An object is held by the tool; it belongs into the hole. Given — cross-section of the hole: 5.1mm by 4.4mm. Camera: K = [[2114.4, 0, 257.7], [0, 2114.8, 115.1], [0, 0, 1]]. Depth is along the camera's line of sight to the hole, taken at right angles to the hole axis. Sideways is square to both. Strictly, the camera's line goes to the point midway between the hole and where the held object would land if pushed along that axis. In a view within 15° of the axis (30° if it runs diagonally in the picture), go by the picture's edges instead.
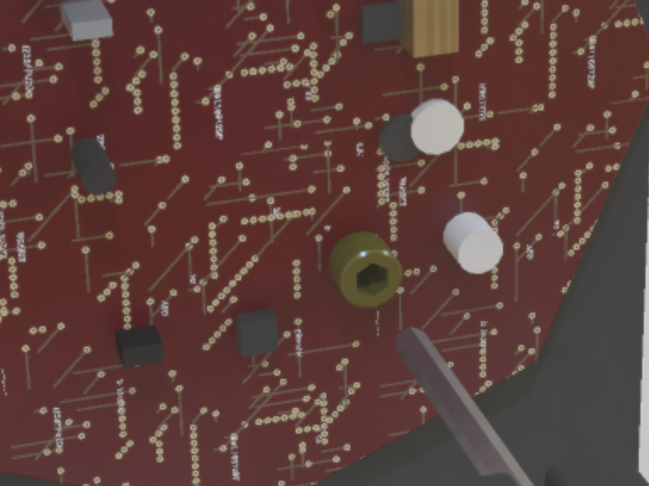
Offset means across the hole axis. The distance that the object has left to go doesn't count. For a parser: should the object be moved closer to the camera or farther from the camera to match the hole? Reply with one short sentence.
It should be moved farther from the camera.
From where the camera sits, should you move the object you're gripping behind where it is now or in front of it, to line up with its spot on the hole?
Behind
